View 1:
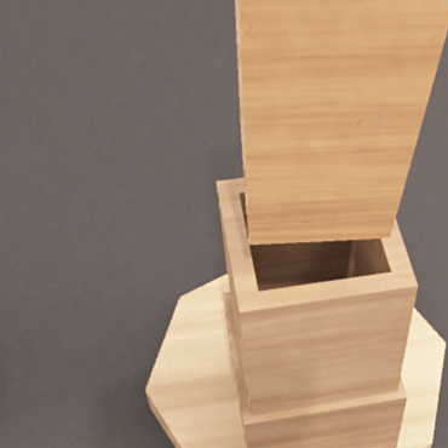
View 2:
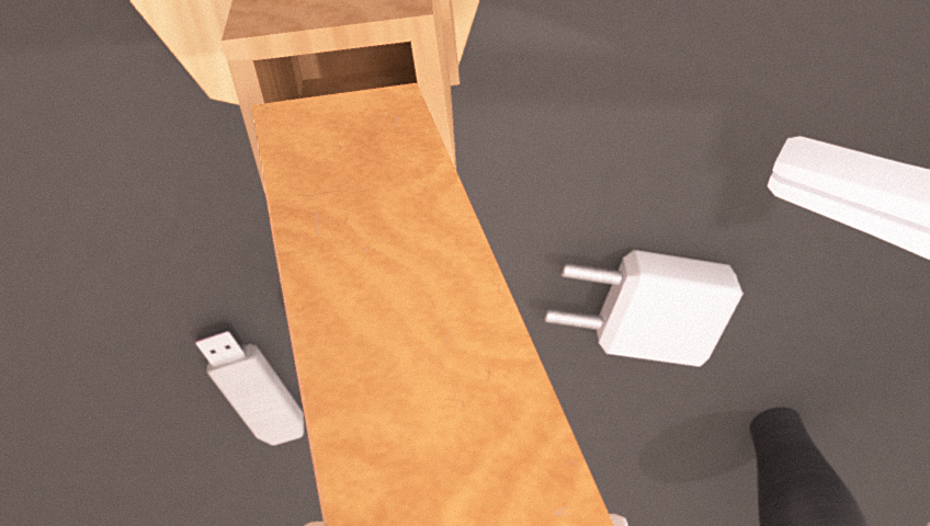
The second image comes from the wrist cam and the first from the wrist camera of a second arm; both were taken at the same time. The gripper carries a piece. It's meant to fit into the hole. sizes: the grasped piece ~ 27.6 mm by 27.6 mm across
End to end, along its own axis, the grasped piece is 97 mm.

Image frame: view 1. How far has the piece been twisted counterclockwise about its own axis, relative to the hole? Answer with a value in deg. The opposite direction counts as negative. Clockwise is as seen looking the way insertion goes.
-6
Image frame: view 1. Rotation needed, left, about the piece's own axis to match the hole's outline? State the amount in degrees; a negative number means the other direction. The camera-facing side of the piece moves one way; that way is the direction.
-6
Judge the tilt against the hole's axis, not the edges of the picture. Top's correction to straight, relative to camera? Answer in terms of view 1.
11° away from the camera.
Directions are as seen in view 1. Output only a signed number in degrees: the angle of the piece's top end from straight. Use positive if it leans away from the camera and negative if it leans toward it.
-11
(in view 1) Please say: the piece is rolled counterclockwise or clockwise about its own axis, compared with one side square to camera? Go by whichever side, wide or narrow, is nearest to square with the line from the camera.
Counterclockwise
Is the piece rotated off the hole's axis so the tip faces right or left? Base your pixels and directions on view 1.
Left
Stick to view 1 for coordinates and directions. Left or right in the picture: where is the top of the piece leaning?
Right
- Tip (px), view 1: x=313, y=181
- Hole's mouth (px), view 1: x=312, y=231
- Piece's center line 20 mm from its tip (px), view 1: x=319, y=117
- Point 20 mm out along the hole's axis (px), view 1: x=313, y=162
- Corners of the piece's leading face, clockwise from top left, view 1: x=240, y=127, x=373, y=122, x=389, y=237, x=248, y=244
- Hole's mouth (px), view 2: x=346, y=118
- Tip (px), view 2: x=342, y=164
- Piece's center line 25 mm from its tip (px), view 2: x=367, y=248
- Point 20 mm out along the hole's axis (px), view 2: x=341, y=181
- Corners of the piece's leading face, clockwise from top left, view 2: x=251, y=105, x=417, y=82, x=423, y=216, x=273, y=240
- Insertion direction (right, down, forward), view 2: [-0.04, -0.64, 0.77]
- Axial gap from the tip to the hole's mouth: 14.9 mm
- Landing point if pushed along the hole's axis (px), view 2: x=346, y=118
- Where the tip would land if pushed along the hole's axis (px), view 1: x=312, y=231
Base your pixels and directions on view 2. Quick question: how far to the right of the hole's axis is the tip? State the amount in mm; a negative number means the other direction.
0.0
